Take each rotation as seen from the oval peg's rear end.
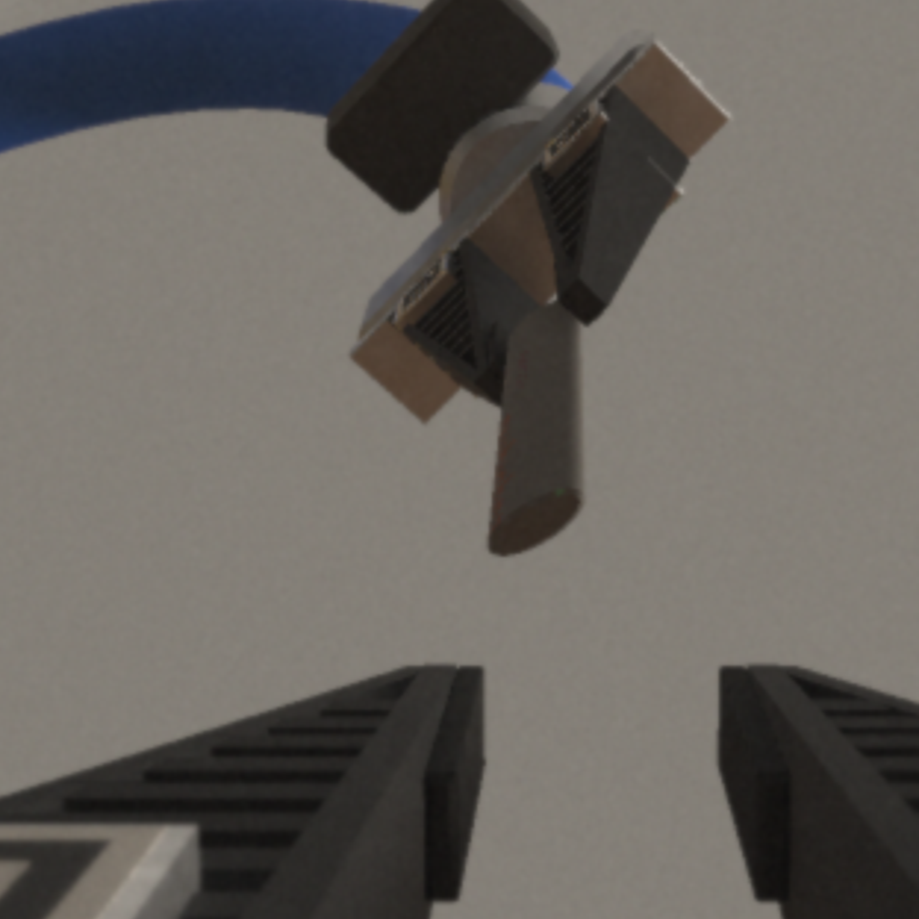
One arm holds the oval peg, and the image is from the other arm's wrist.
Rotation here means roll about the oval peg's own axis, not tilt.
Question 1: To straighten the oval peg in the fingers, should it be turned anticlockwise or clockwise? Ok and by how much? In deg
11.4 deg clockwise
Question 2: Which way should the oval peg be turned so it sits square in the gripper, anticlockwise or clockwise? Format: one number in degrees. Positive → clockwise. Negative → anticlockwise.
11.4
